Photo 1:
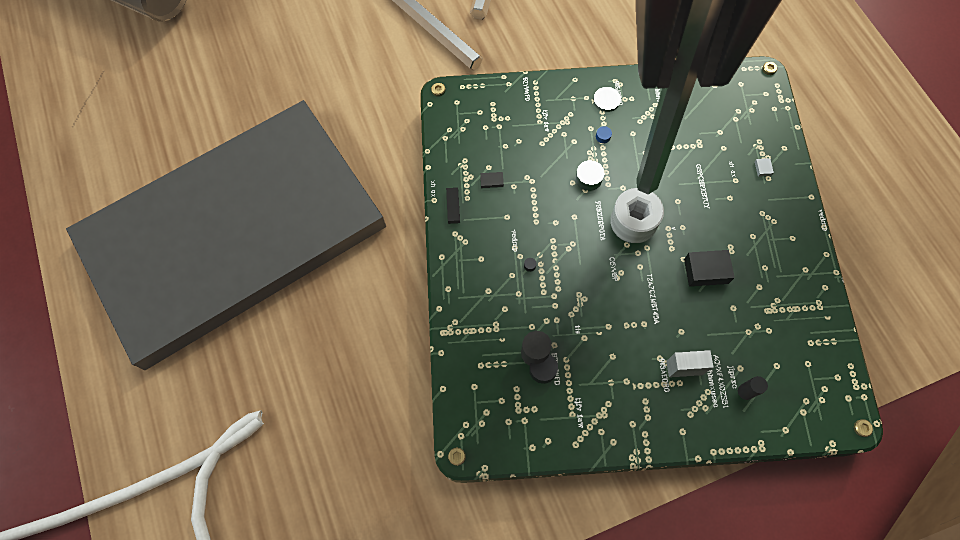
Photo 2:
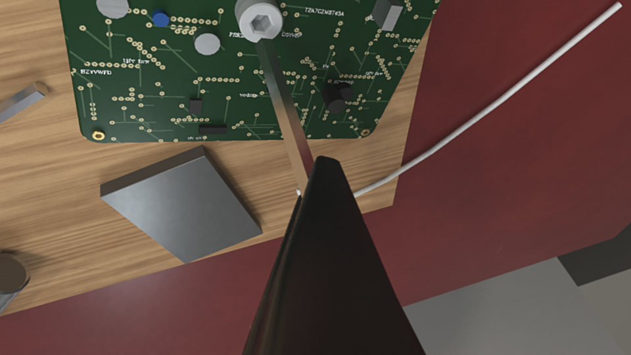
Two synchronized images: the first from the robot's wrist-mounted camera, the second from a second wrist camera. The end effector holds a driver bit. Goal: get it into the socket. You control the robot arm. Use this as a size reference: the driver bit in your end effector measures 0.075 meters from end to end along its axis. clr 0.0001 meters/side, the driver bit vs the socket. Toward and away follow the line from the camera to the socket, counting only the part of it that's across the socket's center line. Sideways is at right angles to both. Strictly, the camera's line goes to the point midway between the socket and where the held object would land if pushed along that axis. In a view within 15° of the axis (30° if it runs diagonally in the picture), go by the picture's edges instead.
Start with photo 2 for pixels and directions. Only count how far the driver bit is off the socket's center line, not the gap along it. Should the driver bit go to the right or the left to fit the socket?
It should go to the right.
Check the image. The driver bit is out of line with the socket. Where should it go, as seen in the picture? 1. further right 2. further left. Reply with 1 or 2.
1
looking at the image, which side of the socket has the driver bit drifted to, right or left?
left
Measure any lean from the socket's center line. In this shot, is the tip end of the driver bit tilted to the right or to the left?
It's tilted to the right.
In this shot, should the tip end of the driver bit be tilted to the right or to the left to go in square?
It should be tilted to the left.
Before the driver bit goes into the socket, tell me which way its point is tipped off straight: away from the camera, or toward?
Toward
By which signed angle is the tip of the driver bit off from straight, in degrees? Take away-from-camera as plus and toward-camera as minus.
-3°
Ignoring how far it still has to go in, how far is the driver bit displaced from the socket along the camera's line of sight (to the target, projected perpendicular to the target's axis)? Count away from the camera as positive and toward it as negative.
-1 mm
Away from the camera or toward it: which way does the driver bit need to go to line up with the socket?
away
